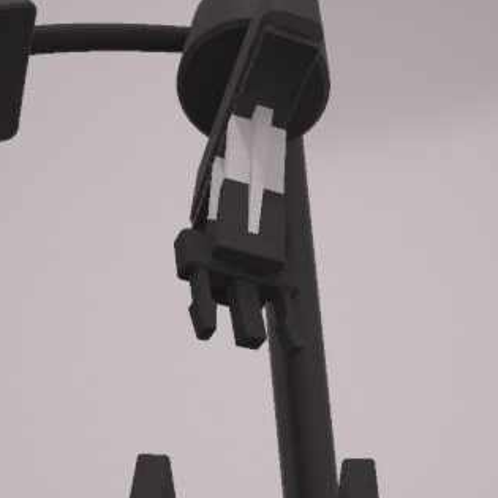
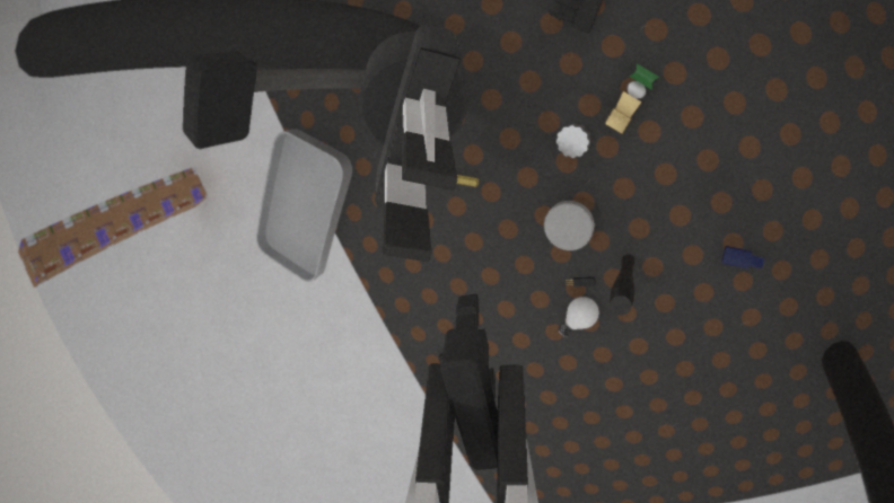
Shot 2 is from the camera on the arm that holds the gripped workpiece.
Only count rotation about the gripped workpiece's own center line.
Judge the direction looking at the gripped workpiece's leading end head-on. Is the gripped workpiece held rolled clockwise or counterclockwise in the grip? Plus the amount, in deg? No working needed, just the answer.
11 degrees clockwise
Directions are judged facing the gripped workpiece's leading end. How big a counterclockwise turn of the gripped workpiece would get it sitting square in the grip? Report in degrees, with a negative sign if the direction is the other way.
11
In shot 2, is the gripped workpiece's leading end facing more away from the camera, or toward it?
away
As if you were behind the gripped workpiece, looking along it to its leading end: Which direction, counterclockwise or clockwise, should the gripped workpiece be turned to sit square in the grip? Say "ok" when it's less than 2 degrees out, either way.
clockwise
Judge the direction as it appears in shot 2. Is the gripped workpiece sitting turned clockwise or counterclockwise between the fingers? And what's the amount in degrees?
11 degrees counterclockwise
